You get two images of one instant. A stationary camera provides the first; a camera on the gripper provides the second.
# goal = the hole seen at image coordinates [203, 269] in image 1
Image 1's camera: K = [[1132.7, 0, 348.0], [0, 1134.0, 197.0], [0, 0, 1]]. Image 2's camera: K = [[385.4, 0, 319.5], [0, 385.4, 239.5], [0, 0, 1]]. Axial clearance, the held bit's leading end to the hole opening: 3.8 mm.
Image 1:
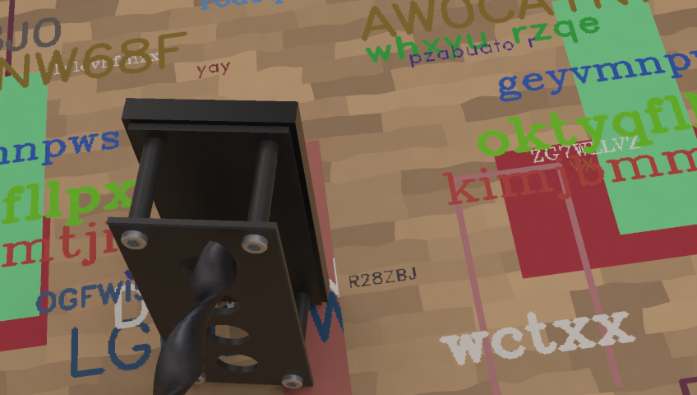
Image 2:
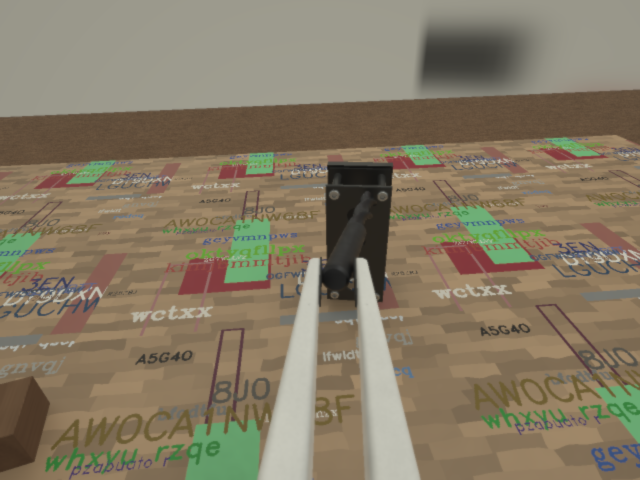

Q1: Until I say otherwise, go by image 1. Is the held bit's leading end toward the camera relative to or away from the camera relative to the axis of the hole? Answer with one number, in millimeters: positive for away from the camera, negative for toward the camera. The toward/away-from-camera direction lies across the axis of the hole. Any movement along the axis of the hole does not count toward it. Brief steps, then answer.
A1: Image 1: leading end at (222, 254), hole at (203, 269)
Image 2: leading end at (370, 198), hole at (356, 216)
Let g be the gap along the axis, d the offset away from image 1's camera, and s the offset to the right in image 1
s ≈ 3.7 mm
In image 1 it looks -4.0 mm out along the axis: 0.88 g + 0.47 d = -4.0
In image 2 it looks -10.9 mm out along the axis: 0.48 g + 0.85 d + 0.19 s = -10.9
Solving: g = 3.9 mm, d = -15.9 mm
Final answer: -15.9
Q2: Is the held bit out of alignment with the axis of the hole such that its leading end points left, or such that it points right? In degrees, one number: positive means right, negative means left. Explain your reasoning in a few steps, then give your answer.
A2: Leading end at (222, 254)
30 mm back along its center line: (182, 359)
If it were straight, that would be at (202, 375)
The difference has a component of 22.5 px left
At about 4.69 px/mm, that's 22.5 / 4.69 = 4.8 mm
Its rear end leans asin(4.8 / 30) = 9° that way, so its leading end points right
Final answer: 9
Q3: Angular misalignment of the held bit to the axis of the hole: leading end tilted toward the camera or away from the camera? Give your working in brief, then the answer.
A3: If it were straight, the held bit would be seen about 61° from end-on
It's seen about 52° from end-on
Its rear end leans 61 - 52 = 9° toward the camera, so its leading end points away from the camera
Final answer: away
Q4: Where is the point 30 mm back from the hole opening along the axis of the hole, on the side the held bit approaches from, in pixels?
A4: (184, 383)
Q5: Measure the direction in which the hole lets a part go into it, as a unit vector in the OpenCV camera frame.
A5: [0.08, -0.84, 0.54]
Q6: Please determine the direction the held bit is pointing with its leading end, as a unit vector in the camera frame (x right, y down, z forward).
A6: [0.20, -0.71, 0.68]
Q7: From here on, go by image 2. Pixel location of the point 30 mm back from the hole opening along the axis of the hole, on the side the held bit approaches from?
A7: (354, 242)
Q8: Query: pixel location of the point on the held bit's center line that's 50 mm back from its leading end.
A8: (358, 225)
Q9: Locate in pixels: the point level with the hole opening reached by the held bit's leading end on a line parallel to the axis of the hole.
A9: (370, 195)
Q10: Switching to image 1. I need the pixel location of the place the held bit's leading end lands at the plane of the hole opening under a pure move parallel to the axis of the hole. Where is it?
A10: (224, 240)
